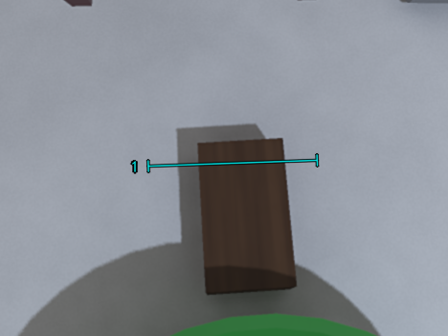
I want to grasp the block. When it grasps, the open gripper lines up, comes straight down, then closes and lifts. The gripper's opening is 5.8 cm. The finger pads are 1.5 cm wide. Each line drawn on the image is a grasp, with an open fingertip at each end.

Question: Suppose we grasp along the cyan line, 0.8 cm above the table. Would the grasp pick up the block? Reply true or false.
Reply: true
